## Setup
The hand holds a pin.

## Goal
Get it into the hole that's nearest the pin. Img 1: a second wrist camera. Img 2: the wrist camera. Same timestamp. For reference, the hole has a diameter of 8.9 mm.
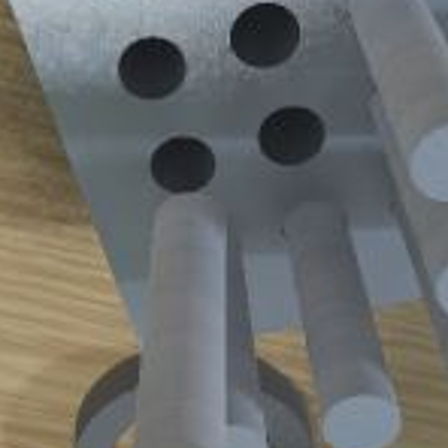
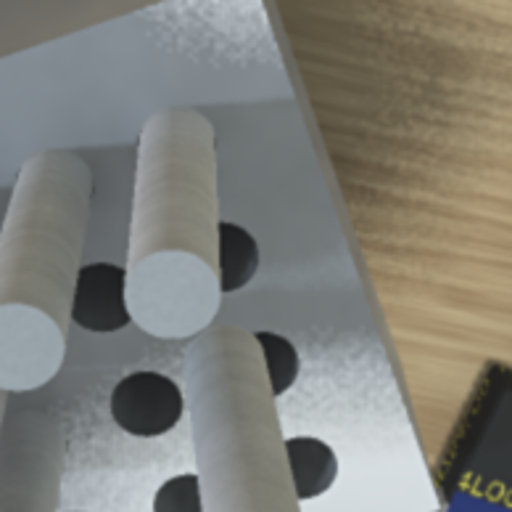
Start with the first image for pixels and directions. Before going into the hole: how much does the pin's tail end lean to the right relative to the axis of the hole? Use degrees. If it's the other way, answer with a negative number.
-3.5
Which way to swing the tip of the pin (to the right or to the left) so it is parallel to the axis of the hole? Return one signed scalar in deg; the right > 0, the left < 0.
-3.5
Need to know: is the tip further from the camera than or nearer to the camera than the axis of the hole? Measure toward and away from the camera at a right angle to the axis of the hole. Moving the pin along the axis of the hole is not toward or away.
Nearer
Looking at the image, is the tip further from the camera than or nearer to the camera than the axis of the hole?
Nearer
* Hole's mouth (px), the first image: x=182, y=165
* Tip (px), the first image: x=190, y=223
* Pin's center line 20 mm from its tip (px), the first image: x=185, y=318
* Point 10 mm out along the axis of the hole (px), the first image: x=185, y=202
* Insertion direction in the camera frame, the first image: [0.06, -0.56, 0.83]
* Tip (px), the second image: x=224, y=362
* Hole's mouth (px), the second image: x=221, y=257
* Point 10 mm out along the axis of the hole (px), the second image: x=222, y=291
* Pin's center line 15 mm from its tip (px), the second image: x=236, y=430
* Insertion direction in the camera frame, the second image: [-0.06, -0.35, 0.94]
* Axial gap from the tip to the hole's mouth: 0.0210 m
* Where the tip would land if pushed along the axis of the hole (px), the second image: x=221, y=283
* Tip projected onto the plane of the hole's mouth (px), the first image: x=184, y=144
